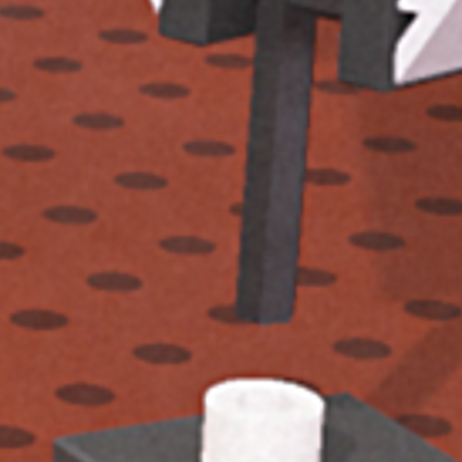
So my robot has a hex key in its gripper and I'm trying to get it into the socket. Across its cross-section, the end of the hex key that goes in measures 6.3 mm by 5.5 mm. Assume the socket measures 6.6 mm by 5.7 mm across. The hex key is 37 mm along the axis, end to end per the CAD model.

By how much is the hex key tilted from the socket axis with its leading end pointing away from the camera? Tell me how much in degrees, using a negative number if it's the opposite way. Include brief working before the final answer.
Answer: Leading end at (264, 317)
30 mm back along its center line: (287, 19)
If it were straight, that would be at (283, 25)
The difference has a component of 6.1 px farther from the camera
At about 3.11 px/mm, that's 6.1 / 3.11 = 2.0 mm
Its tail end leans asin(2.0 / 30) = 4° that way, so its leading end points closer to the camera
So: -4
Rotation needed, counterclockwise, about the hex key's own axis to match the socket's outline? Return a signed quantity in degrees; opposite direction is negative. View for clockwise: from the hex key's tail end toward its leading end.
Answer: -20
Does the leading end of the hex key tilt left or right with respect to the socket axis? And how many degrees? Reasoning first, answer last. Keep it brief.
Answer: Leading end at (264, 317)
30 mm back along its center line: (287, 19)
If it were straight, that would be at (283, 25)
The difference has a component of 3.5 px right
At about 10.62 px/mm, that's 3.5 / 10.62 = 0.3 mm
Its tail end leans asin(0.3 / 30) = 1° that way, so its leading end points left
So: 1° left
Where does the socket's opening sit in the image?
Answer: (264, 401)
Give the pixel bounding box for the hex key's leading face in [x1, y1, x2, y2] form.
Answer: [234, 308, 294, 326]
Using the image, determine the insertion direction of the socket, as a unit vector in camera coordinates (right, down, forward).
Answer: [0.00, 0.95, 0.30]
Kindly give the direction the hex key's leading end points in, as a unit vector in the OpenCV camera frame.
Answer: [-0.02, 0.97, 0.24]
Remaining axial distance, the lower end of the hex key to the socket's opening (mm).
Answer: 9.0 mm
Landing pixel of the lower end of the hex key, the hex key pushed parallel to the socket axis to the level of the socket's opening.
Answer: (258, 402)
